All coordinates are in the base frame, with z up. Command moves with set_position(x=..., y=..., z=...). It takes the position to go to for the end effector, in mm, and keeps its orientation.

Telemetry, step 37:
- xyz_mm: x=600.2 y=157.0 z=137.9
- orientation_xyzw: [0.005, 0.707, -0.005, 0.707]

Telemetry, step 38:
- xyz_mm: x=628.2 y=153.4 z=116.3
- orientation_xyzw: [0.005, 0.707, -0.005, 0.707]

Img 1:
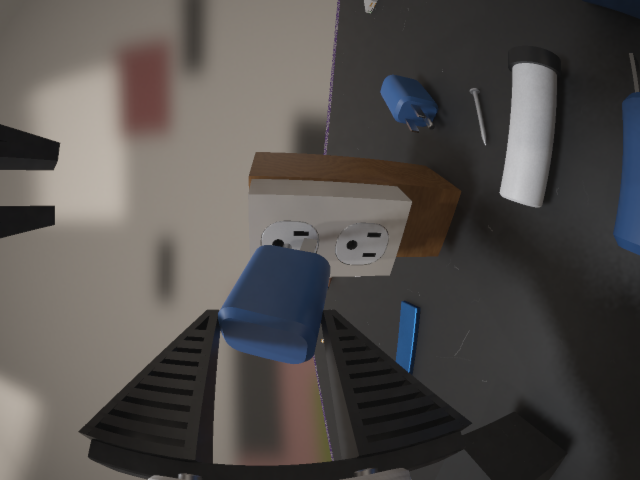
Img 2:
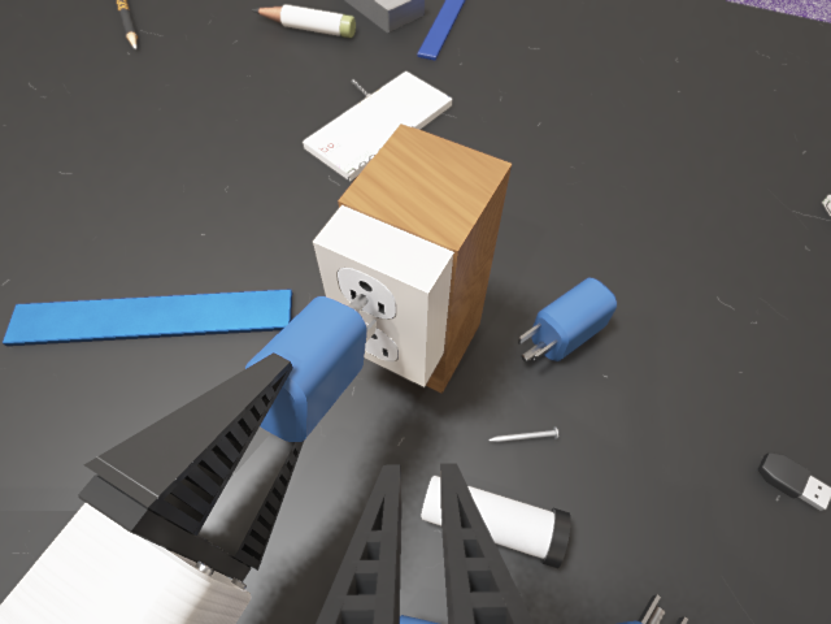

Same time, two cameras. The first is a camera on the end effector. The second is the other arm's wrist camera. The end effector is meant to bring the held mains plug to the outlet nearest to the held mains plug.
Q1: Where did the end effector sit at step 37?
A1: x=600.2 y=157.0 z=137.9
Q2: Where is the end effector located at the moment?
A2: x=628.2 y=153.4 z=116.3
